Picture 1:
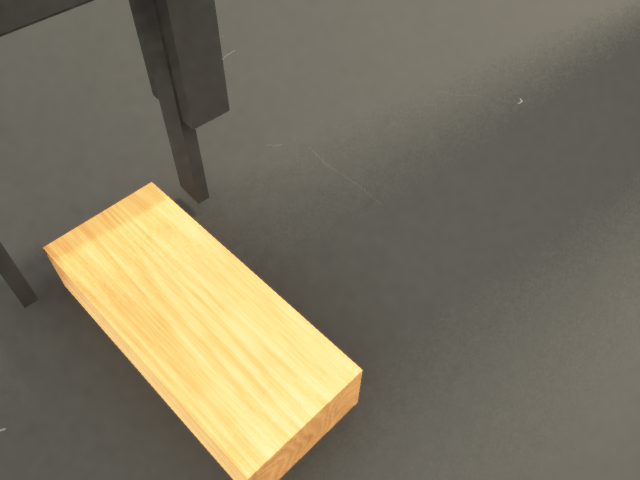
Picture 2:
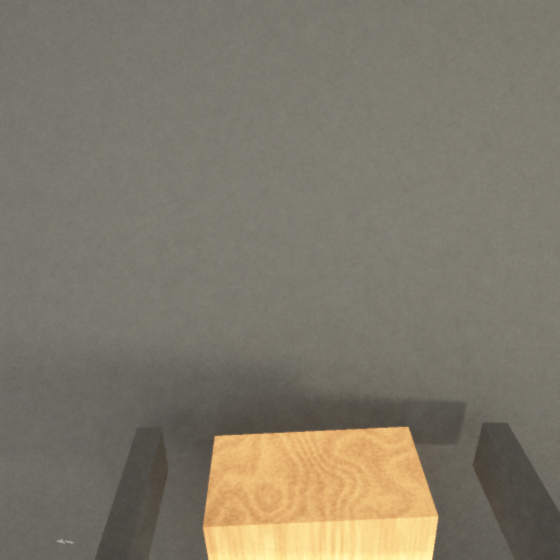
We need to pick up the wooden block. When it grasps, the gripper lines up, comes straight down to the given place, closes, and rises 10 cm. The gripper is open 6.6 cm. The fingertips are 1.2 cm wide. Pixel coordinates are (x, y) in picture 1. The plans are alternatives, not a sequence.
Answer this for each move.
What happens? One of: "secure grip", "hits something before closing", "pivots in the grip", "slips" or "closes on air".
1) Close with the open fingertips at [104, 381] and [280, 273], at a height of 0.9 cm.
secure grip
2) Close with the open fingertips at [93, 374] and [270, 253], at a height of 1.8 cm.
secure grip
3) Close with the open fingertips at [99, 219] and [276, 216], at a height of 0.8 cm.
slips
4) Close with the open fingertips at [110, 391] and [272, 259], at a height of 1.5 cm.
secure grip
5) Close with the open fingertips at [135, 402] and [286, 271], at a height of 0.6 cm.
secure grip
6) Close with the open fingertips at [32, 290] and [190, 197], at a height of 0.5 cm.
secure grip
